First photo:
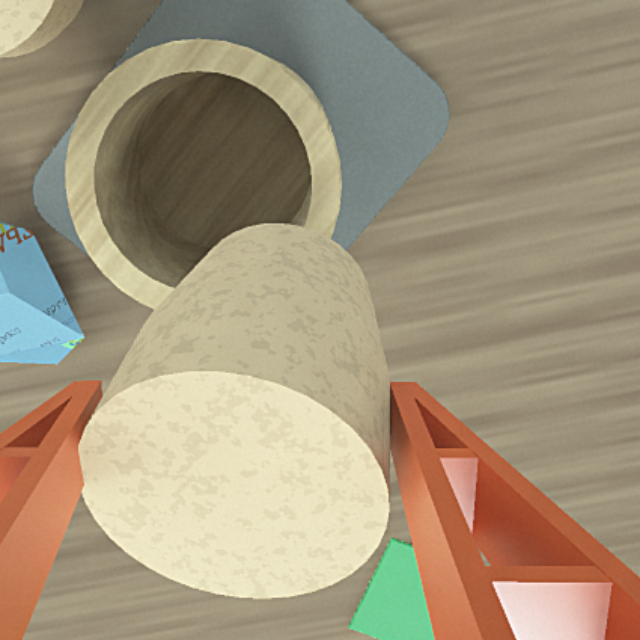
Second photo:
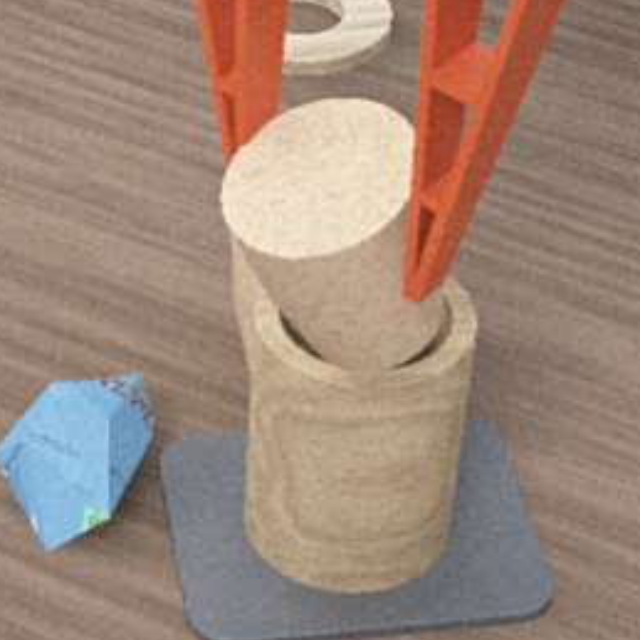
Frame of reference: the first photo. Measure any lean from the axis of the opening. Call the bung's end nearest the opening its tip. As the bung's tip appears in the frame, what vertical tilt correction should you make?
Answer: Tip tilted down
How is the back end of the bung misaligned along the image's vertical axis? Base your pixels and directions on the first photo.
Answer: Tilted down
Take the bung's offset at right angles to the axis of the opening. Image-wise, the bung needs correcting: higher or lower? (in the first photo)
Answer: Higher
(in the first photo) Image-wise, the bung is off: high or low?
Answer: Low
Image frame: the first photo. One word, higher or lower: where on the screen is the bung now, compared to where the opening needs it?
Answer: lower
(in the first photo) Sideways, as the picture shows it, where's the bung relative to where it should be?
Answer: Too far right
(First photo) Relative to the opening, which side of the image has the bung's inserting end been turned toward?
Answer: Right
